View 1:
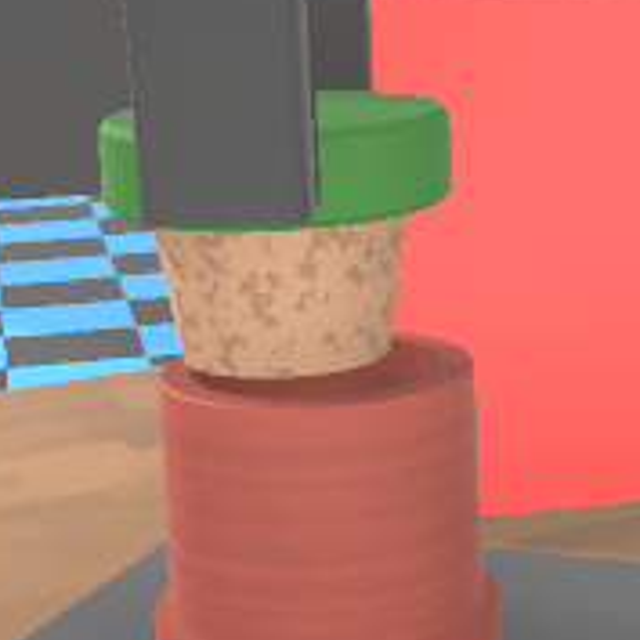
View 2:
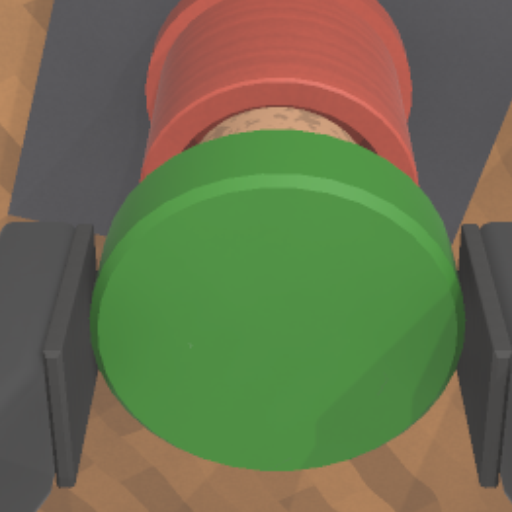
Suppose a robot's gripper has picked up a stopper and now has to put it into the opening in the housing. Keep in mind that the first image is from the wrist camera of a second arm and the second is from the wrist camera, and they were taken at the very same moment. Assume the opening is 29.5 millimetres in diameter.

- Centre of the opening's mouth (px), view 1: (316, 365)
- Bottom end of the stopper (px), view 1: (286, 351)
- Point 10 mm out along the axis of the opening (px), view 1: (312, 280)
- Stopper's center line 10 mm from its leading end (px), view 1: (282, 267)
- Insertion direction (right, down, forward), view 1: [0.04, 0.99, 0.16]
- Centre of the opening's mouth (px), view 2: (279, 202)
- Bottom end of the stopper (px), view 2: (277, 188)
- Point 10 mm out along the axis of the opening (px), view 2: (279, 249)
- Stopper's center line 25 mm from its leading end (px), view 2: (277, 318)
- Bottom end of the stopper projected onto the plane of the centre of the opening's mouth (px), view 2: (277, 180)
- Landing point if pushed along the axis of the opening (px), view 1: (287, 366)

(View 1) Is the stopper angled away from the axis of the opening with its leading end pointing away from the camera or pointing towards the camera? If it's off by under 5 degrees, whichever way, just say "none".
none

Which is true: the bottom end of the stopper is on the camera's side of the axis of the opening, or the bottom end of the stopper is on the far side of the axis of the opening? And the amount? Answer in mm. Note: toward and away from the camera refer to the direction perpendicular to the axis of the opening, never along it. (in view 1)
0 mm
